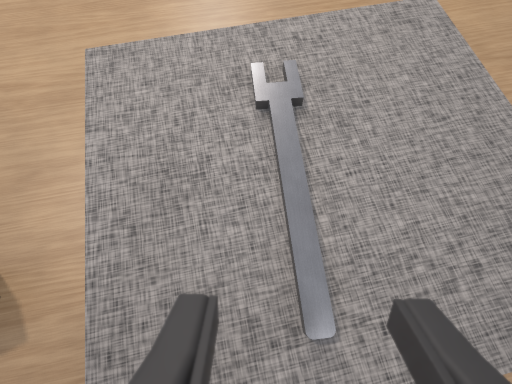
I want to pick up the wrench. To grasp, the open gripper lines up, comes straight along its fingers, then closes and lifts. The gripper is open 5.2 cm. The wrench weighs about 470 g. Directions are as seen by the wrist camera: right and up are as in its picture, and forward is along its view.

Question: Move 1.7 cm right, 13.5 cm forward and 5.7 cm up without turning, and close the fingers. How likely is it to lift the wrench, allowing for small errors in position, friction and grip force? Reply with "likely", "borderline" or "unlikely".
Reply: borderline

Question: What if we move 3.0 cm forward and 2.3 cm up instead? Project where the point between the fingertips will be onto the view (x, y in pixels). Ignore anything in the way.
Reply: (291, 222)
